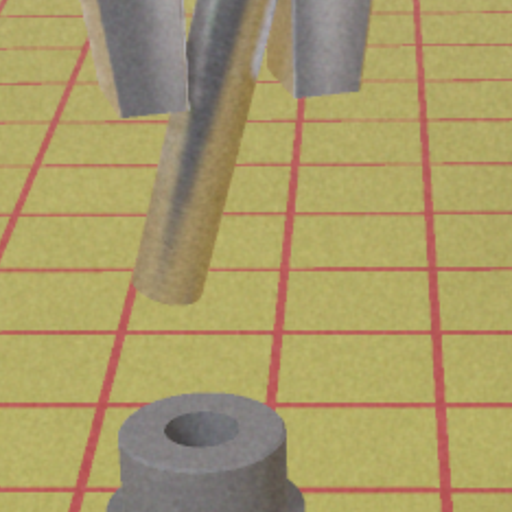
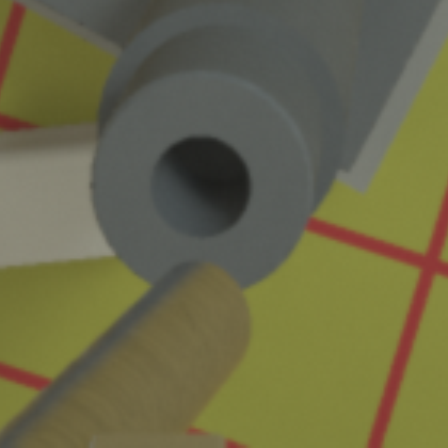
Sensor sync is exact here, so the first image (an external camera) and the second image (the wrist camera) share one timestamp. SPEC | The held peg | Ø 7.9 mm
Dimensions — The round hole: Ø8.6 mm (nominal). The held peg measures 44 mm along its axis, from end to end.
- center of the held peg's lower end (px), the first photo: (167, 285)
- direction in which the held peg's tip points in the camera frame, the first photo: [-0.24, 0.80, 0.55]
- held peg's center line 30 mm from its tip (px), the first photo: (228, 33)
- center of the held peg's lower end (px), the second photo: (199, 321)
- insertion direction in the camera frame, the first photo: [0.02, 0.88, 0.48]
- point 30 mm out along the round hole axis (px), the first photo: (190, 179)
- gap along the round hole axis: 18.1 mm
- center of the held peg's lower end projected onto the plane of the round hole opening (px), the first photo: (175, 432)
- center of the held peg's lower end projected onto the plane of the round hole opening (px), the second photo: (237, 188)
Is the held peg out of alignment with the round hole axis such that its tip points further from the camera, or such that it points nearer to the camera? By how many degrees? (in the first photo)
further, 7°
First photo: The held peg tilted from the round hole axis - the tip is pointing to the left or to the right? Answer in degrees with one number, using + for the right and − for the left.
-15
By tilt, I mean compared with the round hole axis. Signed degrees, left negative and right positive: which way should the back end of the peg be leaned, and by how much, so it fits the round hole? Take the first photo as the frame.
-15°
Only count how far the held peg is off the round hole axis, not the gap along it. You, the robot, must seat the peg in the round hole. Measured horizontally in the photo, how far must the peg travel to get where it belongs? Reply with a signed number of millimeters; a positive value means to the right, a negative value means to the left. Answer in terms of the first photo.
+3.1 mm
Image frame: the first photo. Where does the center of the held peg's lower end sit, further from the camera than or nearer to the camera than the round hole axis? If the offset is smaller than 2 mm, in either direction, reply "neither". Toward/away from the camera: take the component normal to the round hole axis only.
neither
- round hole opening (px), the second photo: (200, 186)
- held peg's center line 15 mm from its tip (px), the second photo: (99, 430)
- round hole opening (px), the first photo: (202, 429)
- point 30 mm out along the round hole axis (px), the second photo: (114, 439)
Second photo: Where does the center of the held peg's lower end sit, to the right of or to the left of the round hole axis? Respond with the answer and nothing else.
right
